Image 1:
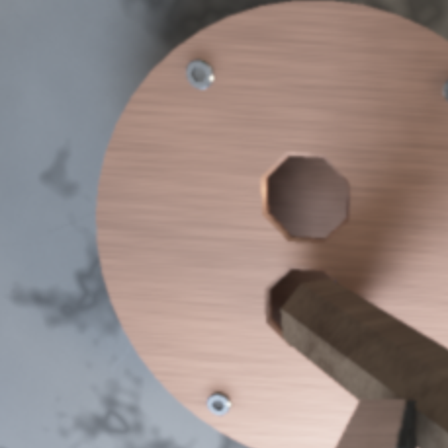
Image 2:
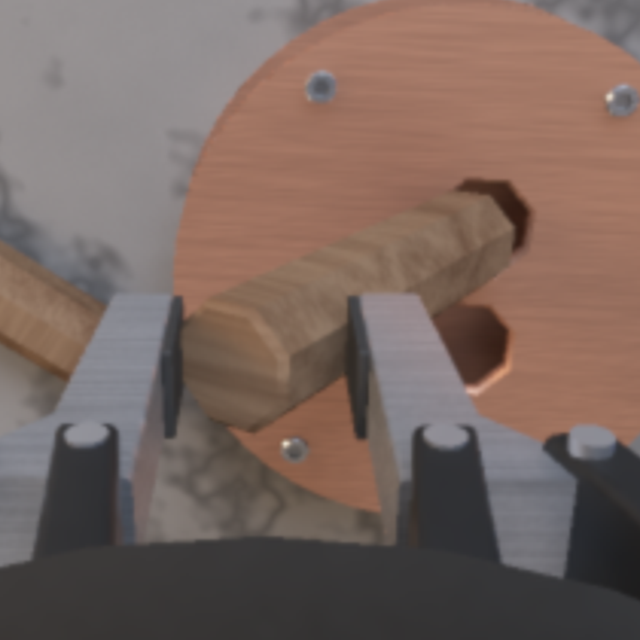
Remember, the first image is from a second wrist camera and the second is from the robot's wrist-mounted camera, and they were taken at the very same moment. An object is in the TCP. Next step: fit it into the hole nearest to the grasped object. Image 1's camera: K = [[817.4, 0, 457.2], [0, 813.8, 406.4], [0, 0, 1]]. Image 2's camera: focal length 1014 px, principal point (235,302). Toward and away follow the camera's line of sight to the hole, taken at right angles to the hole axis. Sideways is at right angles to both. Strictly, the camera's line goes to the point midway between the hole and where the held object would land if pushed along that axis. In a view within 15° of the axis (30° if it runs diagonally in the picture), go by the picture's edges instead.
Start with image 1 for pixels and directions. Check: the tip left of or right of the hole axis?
right
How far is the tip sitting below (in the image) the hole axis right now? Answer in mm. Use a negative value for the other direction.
0
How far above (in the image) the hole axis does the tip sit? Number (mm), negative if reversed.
0
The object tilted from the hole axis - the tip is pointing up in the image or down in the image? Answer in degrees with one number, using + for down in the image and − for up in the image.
-3
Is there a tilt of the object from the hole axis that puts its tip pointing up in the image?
yes
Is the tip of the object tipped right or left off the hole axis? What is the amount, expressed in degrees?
left, 34°
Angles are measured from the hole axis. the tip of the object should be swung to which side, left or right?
right
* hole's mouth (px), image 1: (307,308)
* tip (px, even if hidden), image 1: (316,316)
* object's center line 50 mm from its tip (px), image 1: (414,385)
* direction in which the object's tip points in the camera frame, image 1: [-0.54, -0.37, 0.76]
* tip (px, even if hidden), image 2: (469,237)
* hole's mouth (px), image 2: (480,229)
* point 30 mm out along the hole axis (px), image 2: (512,280)
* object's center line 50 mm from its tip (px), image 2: (347,303)
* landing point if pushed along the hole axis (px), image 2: (463,227)
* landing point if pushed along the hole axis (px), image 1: (321,309)
